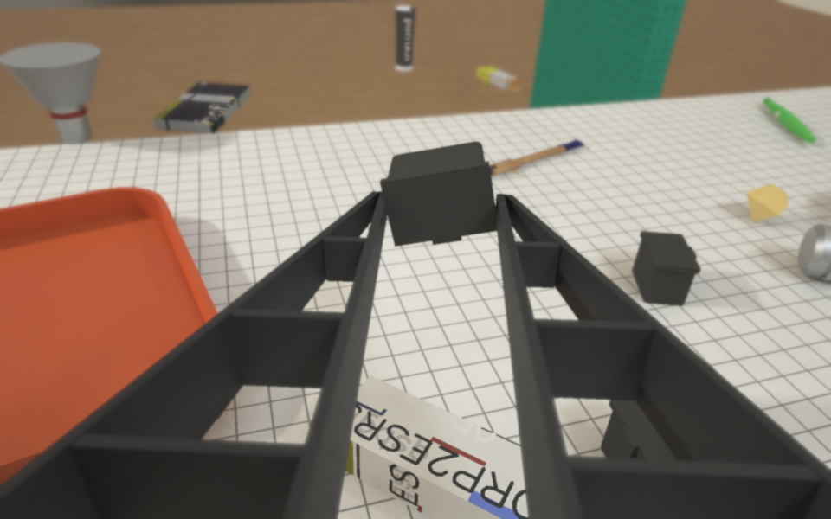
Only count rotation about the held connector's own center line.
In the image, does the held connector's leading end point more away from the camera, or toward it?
away
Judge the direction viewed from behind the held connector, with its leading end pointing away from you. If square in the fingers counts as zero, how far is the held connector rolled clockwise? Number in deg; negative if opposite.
-11
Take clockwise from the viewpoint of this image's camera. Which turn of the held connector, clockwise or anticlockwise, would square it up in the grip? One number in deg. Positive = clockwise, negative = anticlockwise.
11
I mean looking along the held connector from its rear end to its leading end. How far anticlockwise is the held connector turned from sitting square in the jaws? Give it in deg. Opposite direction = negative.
11
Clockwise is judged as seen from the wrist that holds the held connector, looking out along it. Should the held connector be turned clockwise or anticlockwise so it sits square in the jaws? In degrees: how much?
clockwise, 11 degrees
